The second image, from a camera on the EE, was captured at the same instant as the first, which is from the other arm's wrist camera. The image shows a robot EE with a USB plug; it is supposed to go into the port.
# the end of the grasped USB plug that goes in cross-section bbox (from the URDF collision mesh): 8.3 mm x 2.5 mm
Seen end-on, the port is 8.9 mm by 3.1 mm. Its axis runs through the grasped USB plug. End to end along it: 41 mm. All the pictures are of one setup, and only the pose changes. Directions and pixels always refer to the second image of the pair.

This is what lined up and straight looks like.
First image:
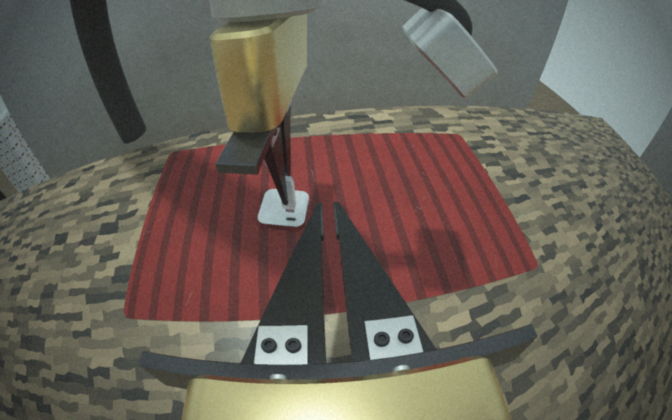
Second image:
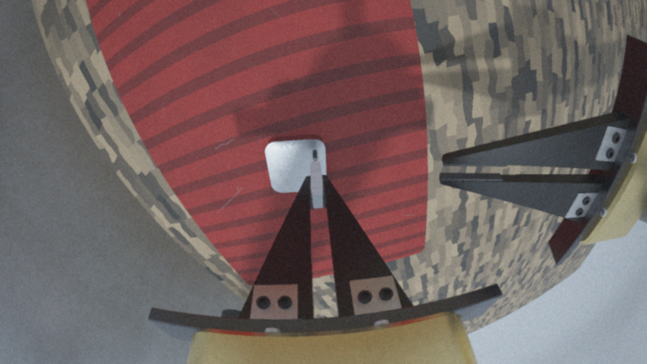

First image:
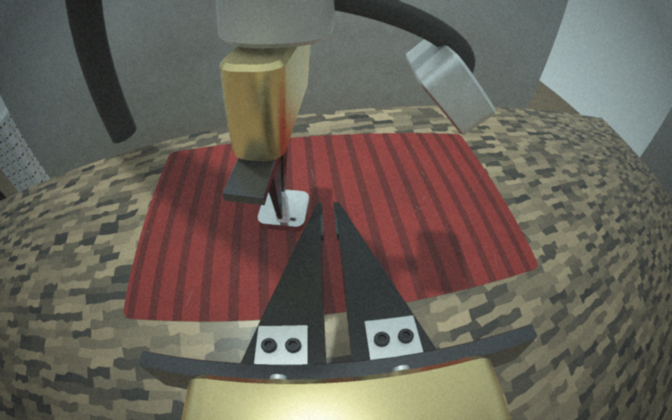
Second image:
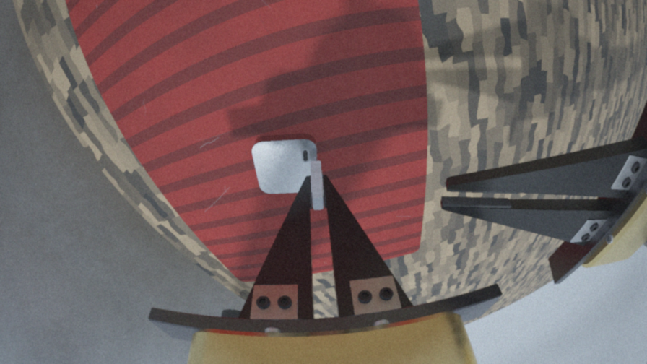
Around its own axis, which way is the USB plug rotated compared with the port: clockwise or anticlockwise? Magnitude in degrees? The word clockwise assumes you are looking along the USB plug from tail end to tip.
0 deg

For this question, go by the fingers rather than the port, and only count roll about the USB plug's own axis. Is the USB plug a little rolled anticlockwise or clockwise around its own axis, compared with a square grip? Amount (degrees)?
Clockwise, 1 deg

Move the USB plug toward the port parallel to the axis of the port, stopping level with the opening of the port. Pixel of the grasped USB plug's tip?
(315, 161)

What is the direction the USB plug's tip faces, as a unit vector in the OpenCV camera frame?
[-0.06, -0.62, 0.78]

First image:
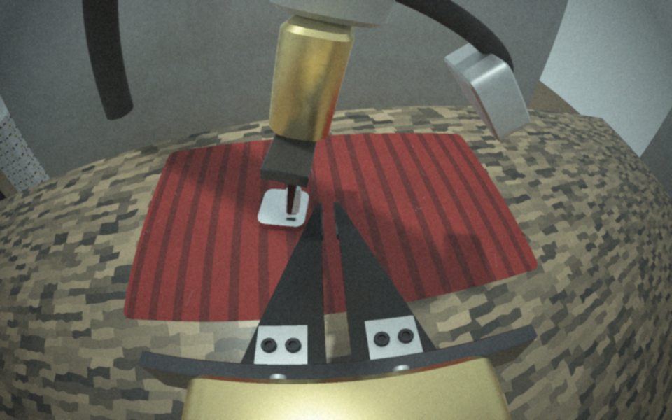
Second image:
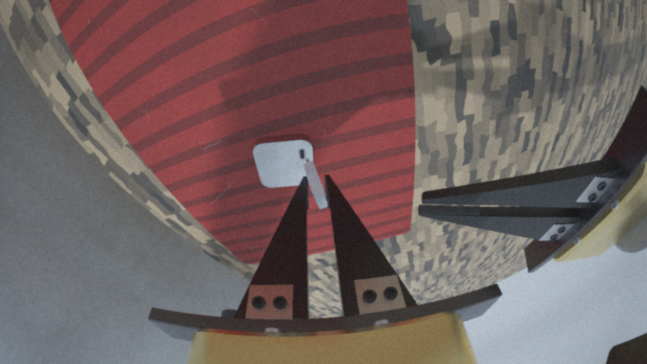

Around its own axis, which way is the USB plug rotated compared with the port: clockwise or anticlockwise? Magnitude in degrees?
Anticlockwise, 13 deg

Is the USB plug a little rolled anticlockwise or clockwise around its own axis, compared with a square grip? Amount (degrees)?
Anticlockwise, 14 deg

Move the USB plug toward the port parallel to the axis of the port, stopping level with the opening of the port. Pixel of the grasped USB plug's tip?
(307, 150)

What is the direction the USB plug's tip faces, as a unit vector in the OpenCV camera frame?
[-0.23, -0.58, 0.78]

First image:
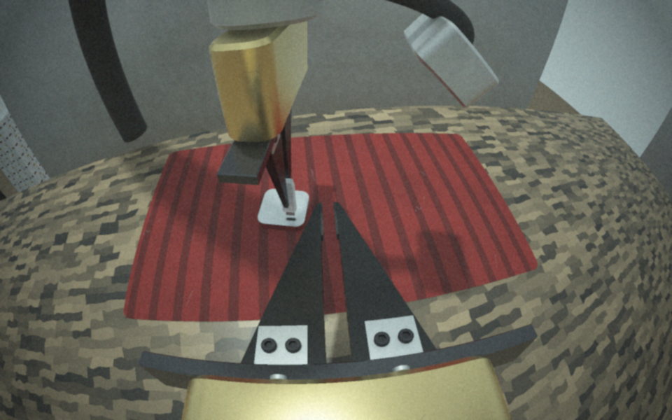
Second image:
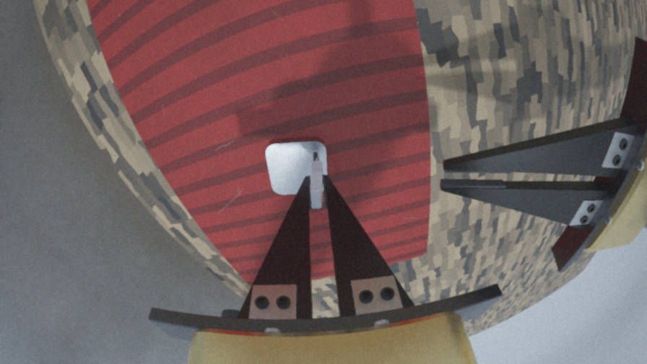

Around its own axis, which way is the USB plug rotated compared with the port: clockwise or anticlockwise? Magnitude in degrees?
0 deg

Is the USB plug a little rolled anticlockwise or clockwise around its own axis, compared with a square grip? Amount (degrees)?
0 deg

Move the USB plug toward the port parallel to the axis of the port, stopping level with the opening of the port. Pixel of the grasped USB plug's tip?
(317, 156)

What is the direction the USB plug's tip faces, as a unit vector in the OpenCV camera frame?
[0.00, -0.58, 0.81]

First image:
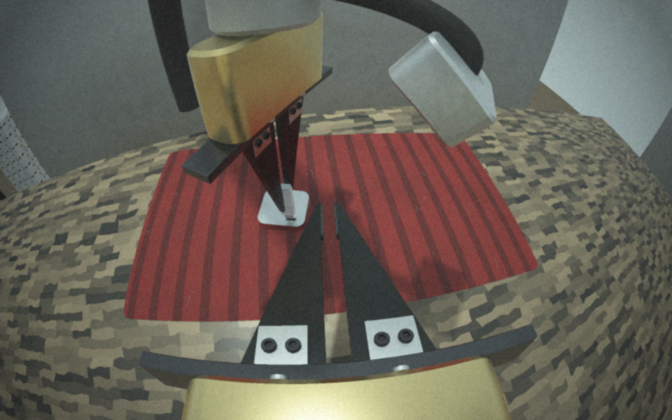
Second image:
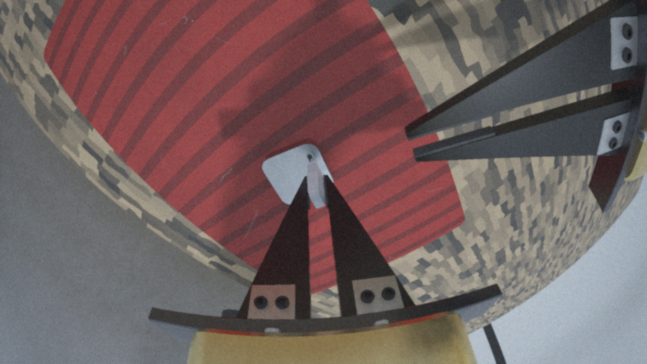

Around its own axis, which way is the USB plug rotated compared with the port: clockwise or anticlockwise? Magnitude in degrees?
Anticlockwise, 2 deg

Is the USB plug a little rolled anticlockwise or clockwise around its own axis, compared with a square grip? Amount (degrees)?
Anticlockwise, 22 deg

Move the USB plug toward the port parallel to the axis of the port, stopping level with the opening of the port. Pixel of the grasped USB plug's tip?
(313, 159)

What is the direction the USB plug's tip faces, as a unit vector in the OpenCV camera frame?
[-0.08, -0.57, 0.82]
